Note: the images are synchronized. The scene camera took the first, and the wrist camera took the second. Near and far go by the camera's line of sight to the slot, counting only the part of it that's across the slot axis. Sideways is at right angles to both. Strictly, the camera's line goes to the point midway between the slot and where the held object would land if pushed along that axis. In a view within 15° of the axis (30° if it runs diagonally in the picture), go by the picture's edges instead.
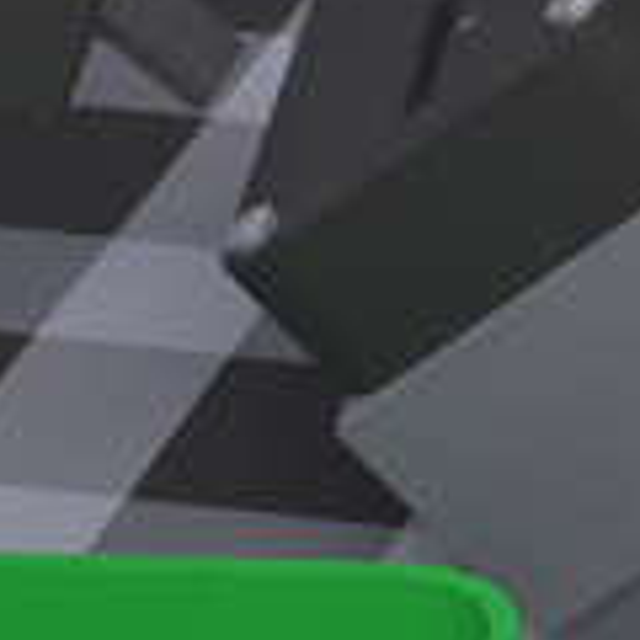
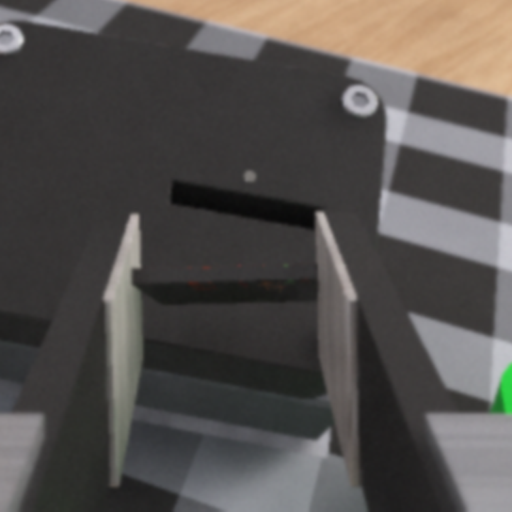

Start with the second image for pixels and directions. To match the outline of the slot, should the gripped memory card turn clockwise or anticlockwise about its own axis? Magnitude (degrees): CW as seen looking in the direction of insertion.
10° clockwise
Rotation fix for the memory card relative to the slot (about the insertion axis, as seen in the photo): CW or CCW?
CW
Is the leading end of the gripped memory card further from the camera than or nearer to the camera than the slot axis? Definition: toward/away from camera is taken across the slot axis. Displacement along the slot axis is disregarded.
Nearer
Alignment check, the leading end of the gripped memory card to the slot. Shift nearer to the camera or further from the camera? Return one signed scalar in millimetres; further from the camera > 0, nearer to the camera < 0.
+18.4
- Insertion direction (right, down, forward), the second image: [-0.02, 0.50, 0.87]
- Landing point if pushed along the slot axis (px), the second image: [233, 314]
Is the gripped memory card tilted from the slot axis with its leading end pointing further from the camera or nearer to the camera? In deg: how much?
13° further
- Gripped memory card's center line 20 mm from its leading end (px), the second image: [230, 283]
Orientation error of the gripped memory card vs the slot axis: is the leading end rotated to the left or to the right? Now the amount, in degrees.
6° right
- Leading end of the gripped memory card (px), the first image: [222, 78]
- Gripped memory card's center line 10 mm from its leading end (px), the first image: [147, 17]
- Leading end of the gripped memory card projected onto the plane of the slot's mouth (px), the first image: [292, 150]
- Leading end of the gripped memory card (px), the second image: [239, 296]
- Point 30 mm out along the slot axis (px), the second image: [267, 136]
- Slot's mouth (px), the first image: [430, 52]
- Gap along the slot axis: 10.8 mm
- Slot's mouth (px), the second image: [245, 205]
